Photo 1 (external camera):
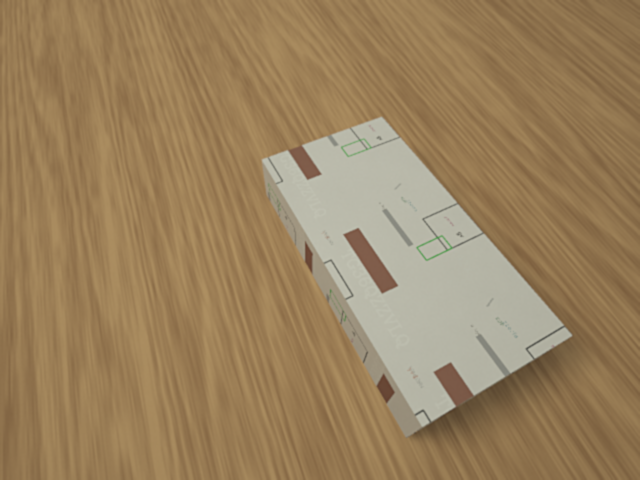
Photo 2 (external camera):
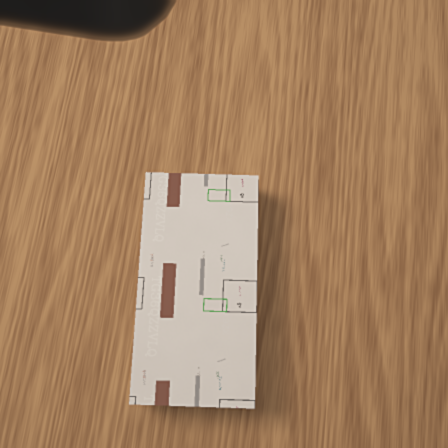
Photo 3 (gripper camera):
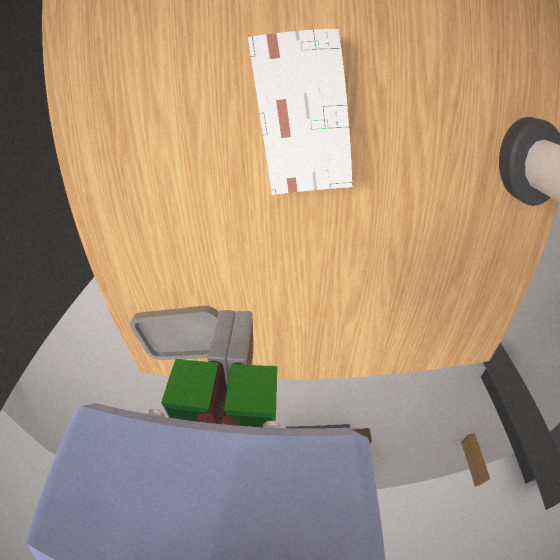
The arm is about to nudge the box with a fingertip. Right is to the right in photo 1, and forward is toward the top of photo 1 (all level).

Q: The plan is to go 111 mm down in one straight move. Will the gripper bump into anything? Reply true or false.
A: false
